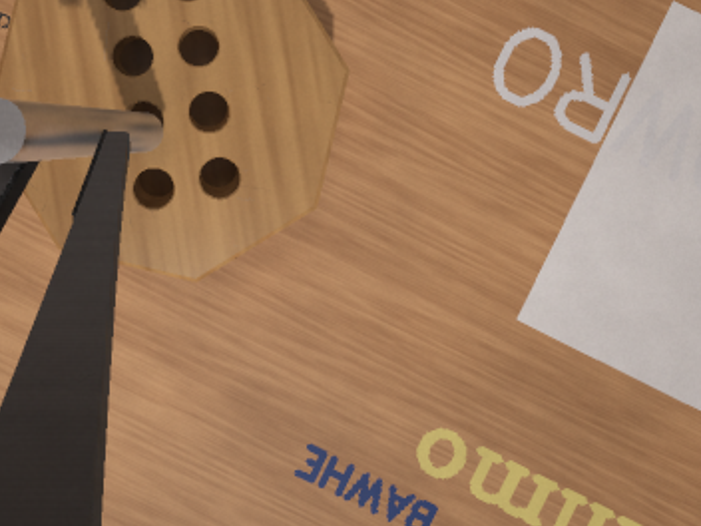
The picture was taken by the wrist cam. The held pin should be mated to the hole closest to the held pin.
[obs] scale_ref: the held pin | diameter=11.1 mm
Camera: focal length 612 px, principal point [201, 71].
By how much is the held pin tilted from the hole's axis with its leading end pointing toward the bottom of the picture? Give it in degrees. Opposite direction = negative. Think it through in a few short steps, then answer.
Leading end at [144, 132]
50 mm back along its center line: [60, 131]
If it were straight, that would be at [121, 156]
The difference has a component of 23.5 px toward the top of the picture
At about 4.95 px/mm, that's 23.5 / 4.95 = 4.7 mm
Its rear end leans asin(4.7 / 50) = 5° that way, so its leading end points toward the bottom of the picture
=> 5
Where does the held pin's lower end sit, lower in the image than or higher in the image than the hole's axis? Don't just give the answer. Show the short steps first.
Leading end at [144, 132], hole at [143, 122]
Gap along the axis ≈ 8.1 mm
Pushed straight in, it lands at [147, 129]
Its miss has a component of 7.3 px toward the bottom of the picture
Scale that way ≈ 3.39 px/mm
Offset = 7.3 / 3.39 = 2.2 mm
=> lower
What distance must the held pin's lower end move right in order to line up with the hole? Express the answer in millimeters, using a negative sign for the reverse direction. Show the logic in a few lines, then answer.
Leading end at [144, 132], hole at [143, 122]
Gap along the axis ≈ 8.1 mm
Pushed straight in, it lands at [147, 129]
Its miss has a component of 4.0 px right
Scale that way ≈ 3.38 px/mm
Offset = 4.0 / 3.38 = 1.2 mm
=> -1.2
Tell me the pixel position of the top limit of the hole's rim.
[143, 102]
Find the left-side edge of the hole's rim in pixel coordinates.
[122, 122]
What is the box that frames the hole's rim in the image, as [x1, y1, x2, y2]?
[122, 102, 163, 142]
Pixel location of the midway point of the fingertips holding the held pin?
[75, 138]
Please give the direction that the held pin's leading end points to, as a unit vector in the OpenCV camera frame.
[0.26, 0.10, 0.96]
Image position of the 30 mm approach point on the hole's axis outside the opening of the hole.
[131, 132]
